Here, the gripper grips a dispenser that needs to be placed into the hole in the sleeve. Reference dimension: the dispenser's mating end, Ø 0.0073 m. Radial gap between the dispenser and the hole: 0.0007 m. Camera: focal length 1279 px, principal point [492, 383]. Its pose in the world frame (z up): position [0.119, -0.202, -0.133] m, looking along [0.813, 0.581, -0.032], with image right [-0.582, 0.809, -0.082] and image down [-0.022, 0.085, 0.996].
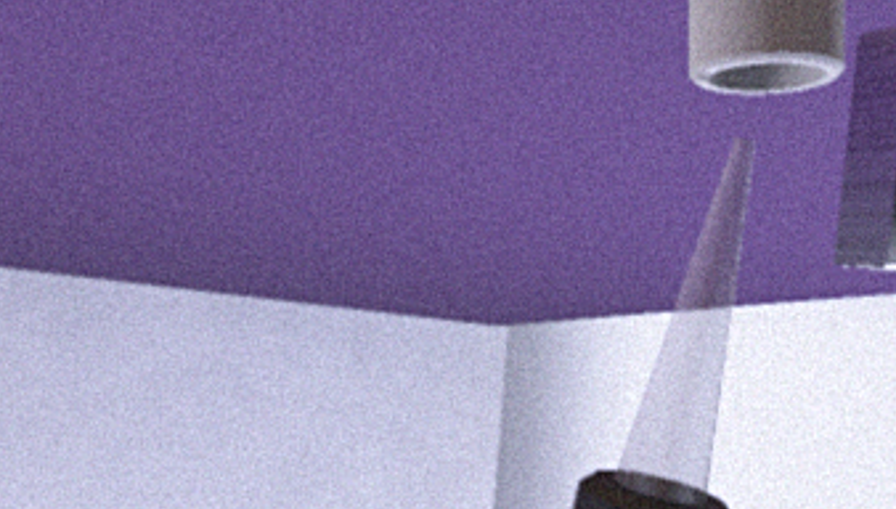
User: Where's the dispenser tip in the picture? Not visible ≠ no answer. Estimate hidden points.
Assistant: [745, 140]

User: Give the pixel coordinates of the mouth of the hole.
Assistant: [766, 77]

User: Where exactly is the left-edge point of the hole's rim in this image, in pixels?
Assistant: [706, 80]

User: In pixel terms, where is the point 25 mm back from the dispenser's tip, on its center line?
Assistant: [666, 461]

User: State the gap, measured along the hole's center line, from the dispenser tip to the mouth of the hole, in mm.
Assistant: 4.1 mm

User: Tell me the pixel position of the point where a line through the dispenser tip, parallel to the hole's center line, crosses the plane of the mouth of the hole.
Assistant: [745, 85]

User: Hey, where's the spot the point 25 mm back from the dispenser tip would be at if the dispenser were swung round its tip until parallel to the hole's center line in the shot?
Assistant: [745, 475]

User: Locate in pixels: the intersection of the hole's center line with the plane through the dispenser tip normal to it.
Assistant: [766, 134]

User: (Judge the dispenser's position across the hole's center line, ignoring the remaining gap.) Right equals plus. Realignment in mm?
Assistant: 1.5 mm

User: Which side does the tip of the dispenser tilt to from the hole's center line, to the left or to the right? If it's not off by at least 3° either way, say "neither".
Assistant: Right

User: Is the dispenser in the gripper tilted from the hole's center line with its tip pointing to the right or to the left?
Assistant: Right

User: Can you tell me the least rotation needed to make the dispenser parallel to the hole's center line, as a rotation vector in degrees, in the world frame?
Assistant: [-5, -14, 1]

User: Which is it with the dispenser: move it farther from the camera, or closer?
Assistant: Move it closer to the camera, 2.0 mm.

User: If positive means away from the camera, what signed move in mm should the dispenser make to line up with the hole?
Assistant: -2.0 mm

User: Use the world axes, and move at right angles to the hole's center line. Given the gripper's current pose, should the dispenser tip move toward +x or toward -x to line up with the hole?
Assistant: -x

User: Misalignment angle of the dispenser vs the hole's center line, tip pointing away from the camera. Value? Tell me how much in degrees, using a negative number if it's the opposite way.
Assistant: -6

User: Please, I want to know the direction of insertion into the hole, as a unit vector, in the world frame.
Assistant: [0.03, -0.08, -1.00]

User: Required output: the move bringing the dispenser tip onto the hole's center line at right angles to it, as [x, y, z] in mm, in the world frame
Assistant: [-2.5, -0.5, 0.0]

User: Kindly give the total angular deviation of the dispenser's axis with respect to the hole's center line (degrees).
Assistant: 15°
